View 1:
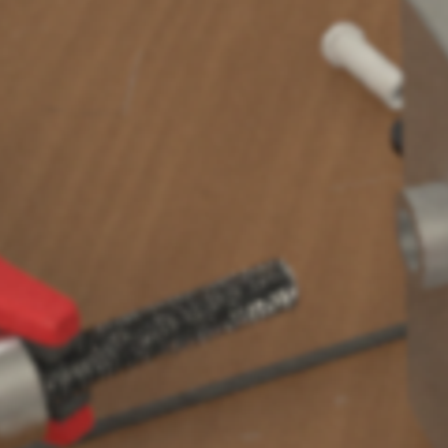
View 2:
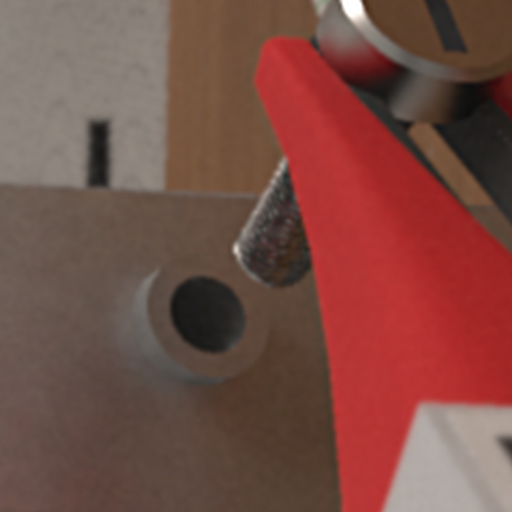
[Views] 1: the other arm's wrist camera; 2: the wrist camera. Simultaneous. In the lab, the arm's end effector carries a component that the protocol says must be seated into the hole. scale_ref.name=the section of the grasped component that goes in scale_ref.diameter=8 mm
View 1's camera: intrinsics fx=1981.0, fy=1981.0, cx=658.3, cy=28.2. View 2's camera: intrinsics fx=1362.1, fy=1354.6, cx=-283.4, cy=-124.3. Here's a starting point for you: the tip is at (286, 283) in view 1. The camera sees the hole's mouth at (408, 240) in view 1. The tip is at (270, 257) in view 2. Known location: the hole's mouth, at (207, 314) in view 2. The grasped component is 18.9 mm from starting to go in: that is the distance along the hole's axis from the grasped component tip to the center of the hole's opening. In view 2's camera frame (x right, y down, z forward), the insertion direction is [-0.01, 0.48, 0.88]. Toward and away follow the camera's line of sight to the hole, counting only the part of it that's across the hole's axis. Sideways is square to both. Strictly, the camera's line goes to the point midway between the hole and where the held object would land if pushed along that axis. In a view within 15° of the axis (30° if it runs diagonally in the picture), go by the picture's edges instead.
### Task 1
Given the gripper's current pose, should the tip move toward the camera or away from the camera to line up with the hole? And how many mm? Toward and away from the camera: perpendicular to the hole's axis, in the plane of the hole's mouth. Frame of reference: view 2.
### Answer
toward, 2.3 mm
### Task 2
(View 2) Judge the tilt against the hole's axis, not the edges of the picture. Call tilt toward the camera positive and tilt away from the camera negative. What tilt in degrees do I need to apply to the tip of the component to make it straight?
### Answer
-7°
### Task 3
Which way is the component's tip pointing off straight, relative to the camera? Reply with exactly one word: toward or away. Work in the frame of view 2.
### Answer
toward
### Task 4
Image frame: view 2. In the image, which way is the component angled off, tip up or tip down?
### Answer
Tip down
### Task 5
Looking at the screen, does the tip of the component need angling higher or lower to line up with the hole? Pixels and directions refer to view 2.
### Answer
Higher
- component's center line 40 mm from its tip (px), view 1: (12, 387)
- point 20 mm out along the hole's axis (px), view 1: (273, 268)
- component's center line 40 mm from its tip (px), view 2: (409, 44)
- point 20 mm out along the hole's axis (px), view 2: (267, 278)
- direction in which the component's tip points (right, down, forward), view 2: [-0.02, 0.68, 0.73]
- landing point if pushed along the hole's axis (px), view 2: (213, 293)
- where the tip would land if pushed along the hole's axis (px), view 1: (414, 255)
